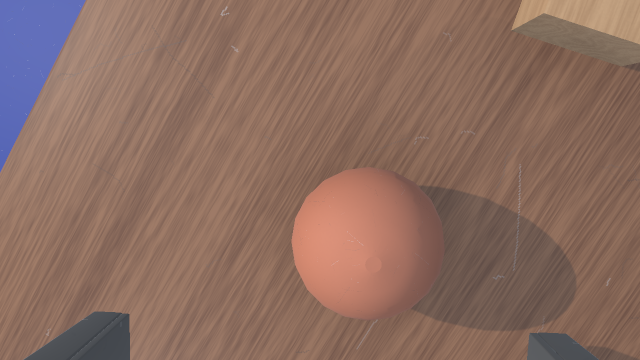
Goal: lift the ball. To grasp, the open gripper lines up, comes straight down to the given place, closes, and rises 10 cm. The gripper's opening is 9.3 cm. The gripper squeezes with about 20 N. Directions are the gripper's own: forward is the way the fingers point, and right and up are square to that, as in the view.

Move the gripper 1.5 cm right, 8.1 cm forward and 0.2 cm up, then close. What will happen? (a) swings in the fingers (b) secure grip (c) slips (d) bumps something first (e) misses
b
